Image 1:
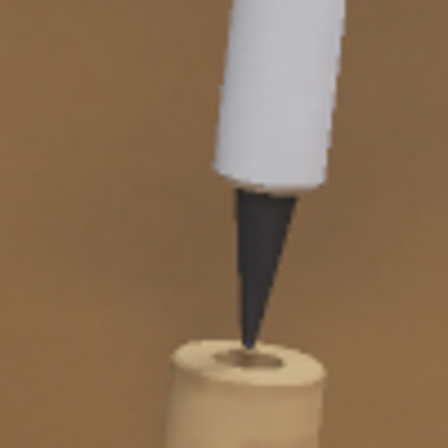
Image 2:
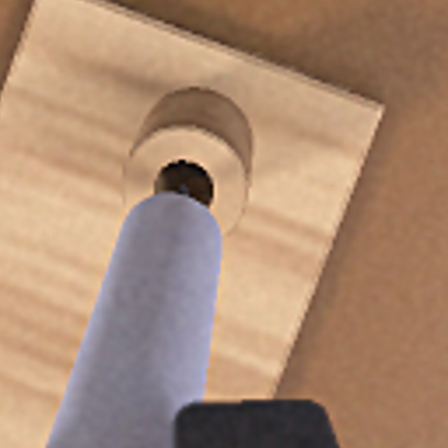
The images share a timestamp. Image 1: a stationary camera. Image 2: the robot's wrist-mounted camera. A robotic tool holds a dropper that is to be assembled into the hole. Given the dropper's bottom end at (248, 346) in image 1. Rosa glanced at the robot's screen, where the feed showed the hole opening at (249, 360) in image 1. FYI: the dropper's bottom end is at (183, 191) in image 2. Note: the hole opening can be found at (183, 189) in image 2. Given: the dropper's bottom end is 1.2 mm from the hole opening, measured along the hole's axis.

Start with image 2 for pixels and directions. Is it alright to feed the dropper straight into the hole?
Yes. It's lined up and straight, so push it straight in.
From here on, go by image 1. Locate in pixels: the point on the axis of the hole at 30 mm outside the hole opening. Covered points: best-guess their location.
(283, 46)
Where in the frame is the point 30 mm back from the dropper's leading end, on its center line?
(285, 32)
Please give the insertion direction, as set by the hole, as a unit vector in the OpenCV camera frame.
[-0.09, 0.97, 0.22]
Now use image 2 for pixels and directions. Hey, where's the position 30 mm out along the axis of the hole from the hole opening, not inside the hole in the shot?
(157, 289)
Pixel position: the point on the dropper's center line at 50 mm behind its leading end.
(135, 394)
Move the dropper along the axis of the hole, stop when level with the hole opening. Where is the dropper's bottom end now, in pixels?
(183, 187)
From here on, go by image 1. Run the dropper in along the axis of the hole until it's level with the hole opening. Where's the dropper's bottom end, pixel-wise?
(246, 359)
